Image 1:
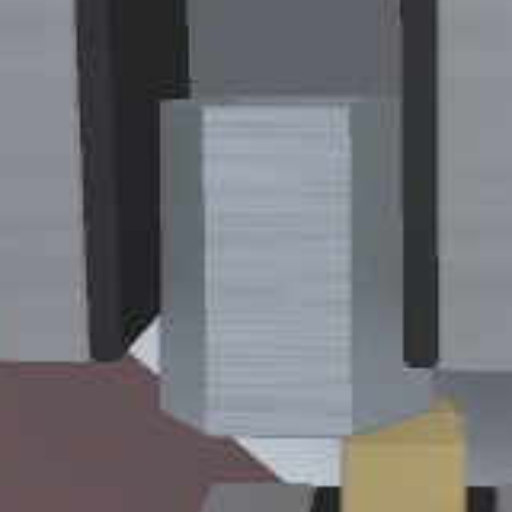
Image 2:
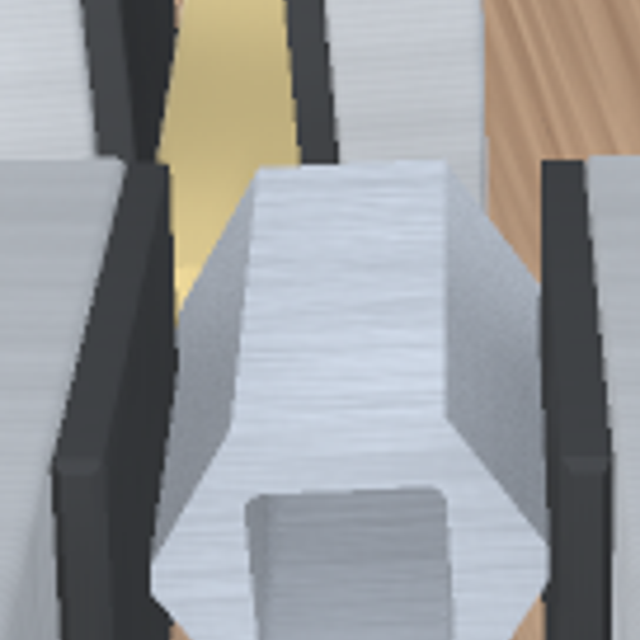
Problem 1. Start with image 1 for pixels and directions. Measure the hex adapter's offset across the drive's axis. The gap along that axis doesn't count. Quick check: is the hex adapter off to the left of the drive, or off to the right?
It's off to the left.
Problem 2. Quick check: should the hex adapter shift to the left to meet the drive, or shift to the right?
It should shift to the right.
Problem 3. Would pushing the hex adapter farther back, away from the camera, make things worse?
No
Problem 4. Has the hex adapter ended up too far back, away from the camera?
No
